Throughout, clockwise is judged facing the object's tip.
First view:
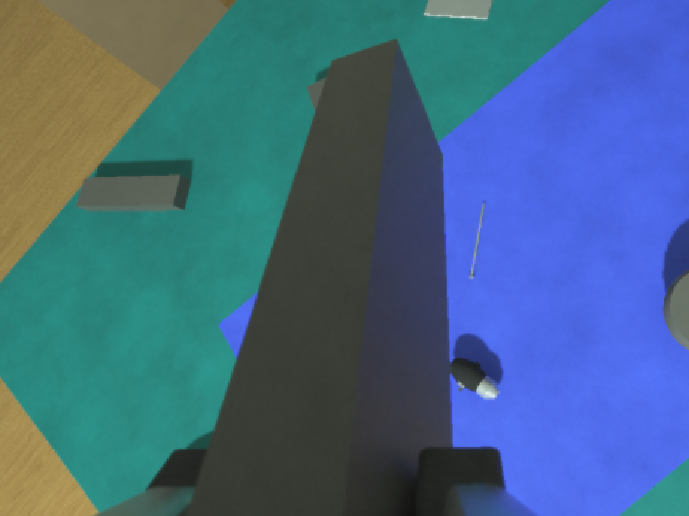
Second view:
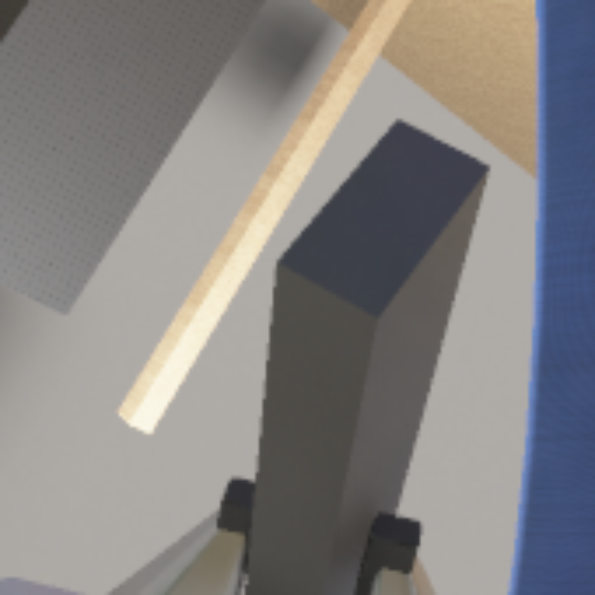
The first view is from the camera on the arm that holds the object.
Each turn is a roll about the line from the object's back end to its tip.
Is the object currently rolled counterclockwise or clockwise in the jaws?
clockwise

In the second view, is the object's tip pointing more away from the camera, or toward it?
toward
